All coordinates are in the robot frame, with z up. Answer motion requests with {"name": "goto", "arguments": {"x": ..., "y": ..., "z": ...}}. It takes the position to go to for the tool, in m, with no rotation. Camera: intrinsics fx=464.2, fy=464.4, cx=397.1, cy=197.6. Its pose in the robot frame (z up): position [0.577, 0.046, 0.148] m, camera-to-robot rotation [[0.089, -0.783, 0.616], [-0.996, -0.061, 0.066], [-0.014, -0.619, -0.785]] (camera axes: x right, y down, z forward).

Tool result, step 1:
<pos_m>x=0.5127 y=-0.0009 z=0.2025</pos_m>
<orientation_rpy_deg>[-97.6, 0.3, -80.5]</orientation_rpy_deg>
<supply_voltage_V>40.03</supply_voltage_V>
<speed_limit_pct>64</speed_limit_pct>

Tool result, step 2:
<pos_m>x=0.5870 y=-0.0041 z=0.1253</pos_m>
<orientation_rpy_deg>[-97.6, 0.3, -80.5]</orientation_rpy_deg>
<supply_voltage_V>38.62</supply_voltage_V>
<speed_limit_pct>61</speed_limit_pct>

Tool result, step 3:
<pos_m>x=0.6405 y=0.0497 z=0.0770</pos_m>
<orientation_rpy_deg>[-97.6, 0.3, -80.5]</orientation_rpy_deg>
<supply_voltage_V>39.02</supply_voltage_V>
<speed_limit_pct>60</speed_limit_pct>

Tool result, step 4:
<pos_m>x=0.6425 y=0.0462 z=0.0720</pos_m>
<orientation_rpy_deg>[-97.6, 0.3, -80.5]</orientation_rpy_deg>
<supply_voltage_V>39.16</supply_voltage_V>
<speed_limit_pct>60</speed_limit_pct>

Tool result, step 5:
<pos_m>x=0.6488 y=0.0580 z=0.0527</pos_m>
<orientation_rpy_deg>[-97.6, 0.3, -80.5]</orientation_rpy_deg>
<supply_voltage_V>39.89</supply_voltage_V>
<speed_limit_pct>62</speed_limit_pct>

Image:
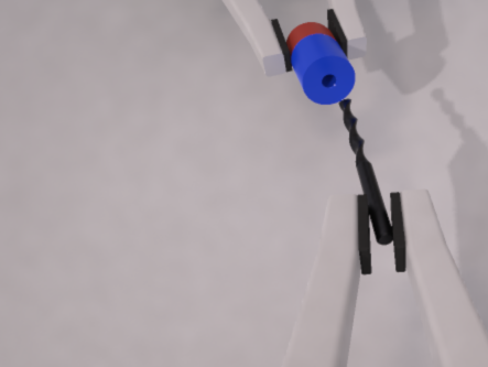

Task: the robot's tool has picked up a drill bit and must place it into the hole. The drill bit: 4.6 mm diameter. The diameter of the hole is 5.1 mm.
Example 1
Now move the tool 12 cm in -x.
{"name": "goto", "arguments": {"x": 0.5288, "y": 0.0580, "z": 0.0527}}

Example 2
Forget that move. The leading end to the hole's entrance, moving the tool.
{"name": "goto", "arguments": {"x": 0.6579, "y": 0.0649, "z": 0.0537}}
